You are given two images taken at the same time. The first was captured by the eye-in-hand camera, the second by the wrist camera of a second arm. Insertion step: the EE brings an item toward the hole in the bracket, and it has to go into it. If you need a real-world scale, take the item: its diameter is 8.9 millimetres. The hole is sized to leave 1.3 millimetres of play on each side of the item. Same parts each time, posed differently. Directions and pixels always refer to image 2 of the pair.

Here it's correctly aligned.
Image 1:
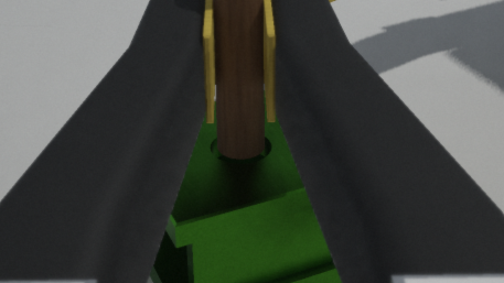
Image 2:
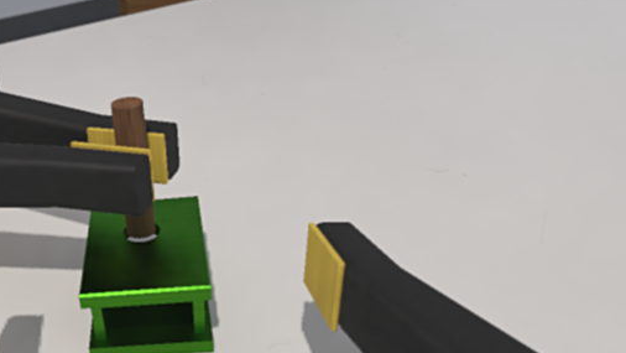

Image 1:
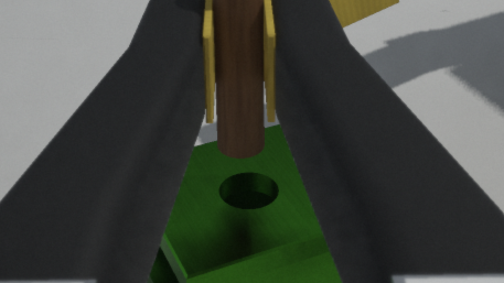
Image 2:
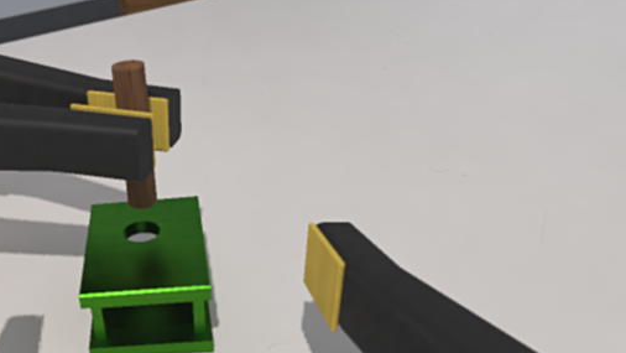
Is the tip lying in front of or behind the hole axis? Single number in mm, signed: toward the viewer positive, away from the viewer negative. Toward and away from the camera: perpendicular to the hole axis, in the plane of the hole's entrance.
-0.8

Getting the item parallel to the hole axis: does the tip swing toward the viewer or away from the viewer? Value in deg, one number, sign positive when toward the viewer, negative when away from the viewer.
0

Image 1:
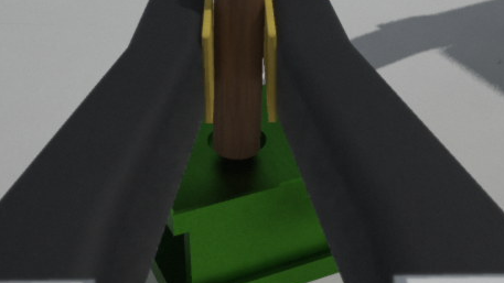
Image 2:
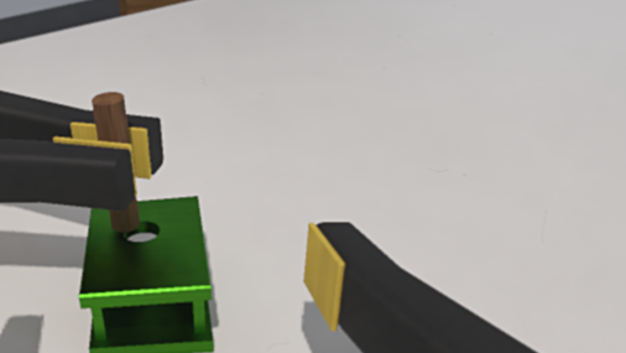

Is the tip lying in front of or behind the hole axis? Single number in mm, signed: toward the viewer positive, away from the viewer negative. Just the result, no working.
-2.5

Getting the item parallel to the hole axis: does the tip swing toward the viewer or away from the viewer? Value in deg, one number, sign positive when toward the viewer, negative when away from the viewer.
+2

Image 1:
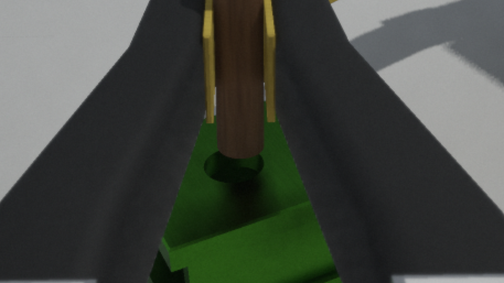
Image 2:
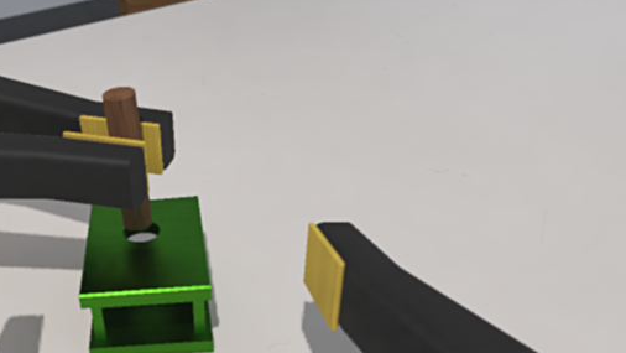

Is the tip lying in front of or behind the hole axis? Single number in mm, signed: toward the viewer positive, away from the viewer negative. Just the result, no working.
+1.4

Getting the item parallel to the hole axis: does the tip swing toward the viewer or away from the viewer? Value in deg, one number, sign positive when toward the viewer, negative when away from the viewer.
+3

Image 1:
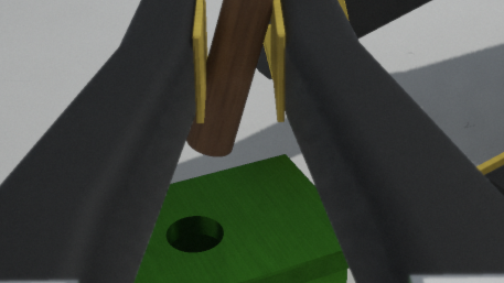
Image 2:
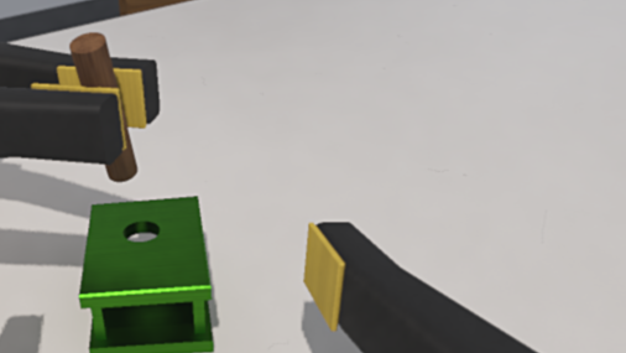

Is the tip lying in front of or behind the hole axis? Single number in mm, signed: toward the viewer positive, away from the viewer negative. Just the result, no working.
+2.3

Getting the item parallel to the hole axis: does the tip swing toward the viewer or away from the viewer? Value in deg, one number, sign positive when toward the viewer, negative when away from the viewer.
+14
